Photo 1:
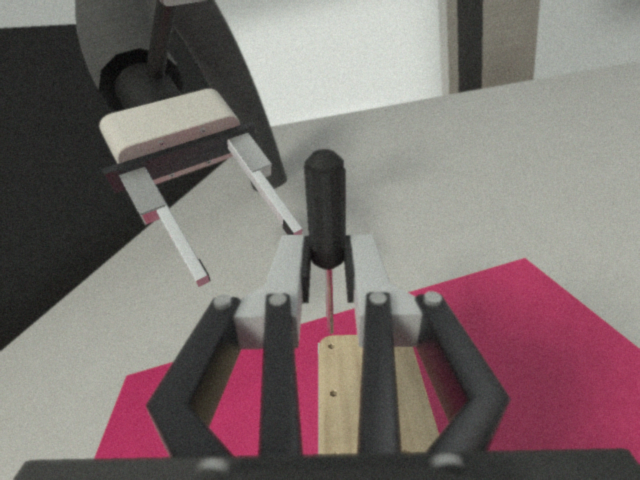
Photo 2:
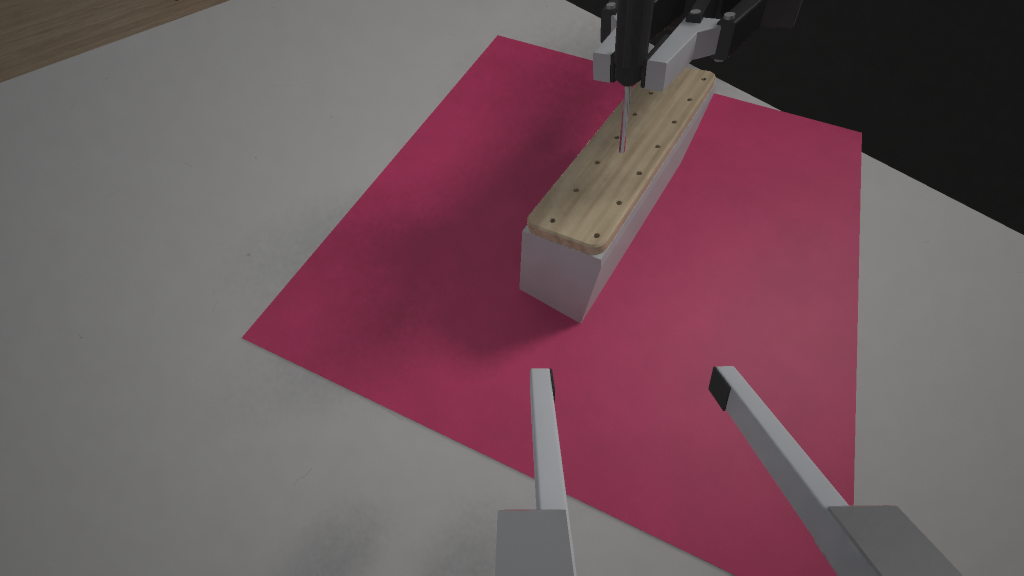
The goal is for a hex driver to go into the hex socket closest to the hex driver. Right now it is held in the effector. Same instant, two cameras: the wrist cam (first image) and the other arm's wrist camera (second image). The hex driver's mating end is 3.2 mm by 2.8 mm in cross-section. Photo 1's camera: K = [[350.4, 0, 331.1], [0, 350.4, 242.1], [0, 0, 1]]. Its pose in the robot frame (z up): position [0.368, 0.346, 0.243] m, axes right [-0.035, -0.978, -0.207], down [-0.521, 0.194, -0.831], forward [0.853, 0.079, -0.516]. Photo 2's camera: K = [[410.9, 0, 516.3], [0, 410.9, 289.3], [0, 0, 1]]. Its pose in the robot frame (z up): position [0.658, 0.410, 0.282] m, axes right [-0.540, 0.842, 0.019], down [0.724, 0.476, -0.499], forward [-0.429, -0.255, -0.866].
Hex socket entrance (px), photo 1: (333, 393)
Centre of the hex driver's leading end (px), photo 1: (330, 331)
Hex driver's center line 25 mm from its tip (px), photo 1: (328, 288)
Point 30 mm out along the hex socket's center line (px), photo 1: (333, 351)
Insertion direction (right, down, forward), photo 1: [0.00, 0.85, 0.52]
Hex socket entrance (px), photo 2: (618, 202)
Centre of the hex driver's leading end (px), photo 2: (621, 151)
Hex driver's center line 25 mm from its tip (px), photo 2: (626, 107)
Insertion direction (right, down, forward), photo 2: [0.15, 0.59, 0.80]
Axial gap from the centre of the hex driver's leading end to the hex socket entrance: 39 mm
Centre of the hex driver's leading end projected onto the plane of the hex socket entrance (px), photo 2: (618, 206)
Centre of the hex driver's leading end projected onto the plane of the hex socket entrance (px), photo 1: (331, 387)
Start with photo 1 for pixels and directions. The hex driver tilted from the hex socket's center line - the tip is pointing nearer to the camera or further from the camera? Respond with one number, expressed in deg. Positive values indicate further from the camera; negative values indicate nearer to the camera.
1
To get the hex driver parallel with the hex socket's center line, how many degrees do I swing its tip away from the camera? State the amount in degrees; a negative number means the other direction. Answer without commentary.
-1
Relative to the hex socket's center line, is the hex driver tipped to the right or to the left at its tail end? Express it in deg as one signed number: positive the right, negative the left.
-1
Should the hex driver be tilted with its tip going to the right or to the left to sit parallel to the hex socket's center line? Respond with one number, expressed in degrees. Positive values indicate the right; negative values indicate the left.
-1
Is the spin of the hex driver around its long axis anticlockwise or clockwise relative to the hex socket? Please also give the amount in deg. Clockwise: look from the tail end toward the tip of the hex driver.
Unclear from this view: probably between 22° clockwise and 19° anticlockwise. A closer look or another angle would help.
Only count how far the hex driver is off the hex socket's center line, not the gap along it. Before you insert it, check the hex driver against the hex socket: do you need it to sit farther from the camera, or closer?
Closer
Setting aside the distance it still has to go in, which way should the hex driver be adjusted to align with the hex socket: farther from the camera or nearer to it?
Nearer
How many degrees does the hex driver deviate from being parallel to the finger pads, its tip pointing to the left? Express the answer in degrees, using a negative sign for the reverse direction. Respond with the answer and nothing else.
-1
